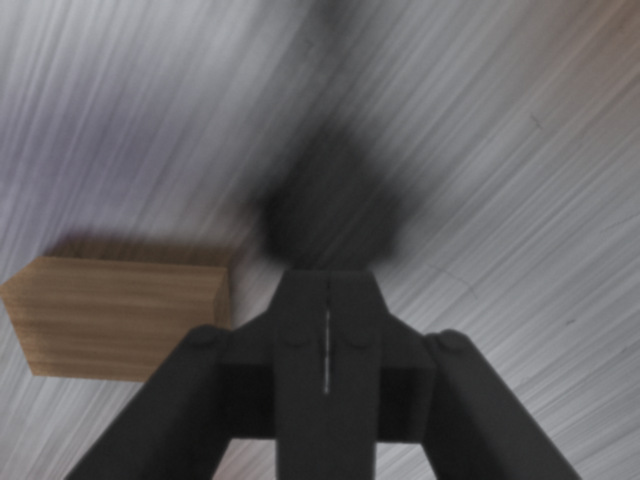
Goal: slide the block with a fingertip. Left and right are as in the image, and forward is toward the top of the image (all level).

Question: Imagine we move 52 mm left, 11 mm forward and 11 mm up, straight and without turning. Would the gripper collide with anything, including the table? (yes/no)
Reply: yes

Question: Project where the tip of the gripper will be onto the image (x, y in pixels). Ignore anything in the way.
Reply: (68, 290)

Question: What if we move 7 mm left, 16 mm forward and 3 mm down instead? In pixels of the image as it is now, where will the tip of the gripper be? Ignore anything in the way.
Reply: (296, 240)
